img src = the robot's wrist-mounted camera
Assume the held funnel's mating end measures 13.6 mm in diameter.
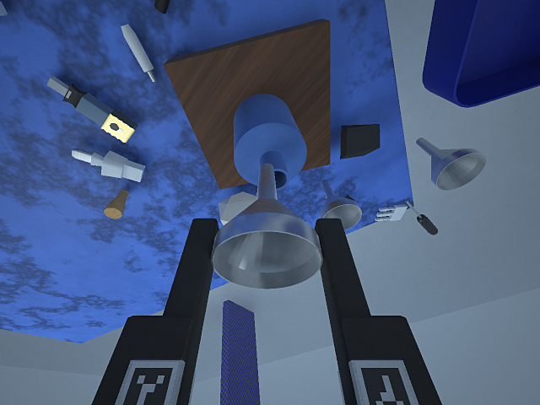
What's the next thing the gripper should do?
Tilt the held funnel's back end 7 deg right, pivoting on its tip. Shift the held funnel 5 mm right and 14 mm away from the camera. Then push it straight in.
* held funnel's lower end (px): (266, 169)
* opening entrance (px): (275, 180)
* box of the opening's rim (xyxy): [264, 171, 286, 188]
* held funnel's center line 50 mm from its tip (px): (266, 219)
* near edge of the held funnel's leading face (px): (265, 163)
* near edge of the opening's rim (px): (274, 171)
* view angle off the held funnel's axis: 36 deg
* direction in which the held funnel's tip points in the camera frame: [0.00, -0.70, 0.72]
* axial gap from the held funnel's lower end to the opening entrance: 2 mm
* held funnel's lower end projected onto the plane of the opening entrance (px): (266, 167)
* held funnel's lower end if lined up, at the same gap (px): (276, 181)
